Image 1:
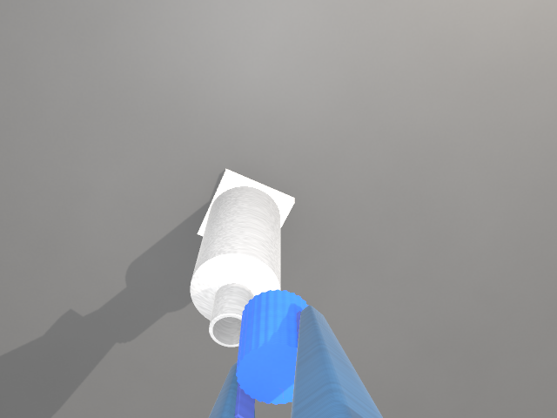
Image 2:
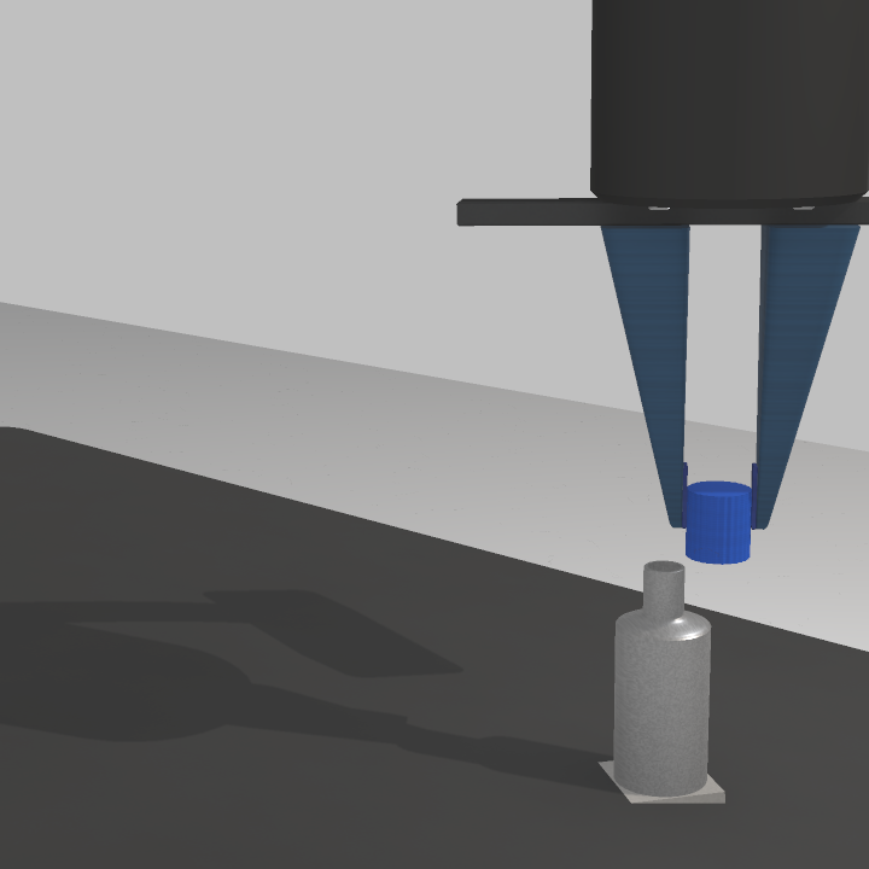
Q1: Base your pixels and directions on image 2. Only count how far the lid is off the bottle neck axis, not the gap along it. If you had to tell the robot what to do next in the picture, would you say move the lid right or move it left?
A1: I'd say move it left.
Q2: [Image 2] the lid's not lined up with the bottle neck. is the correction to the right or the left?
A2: to the left
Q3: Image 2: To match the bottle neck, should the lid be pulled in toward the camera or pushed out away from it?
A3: Pushed out
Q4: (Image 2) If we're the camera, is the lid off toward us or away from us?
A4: toward us
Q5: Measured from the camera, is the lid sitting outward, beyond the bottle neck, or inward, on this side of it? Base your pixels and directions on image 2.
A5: Inward
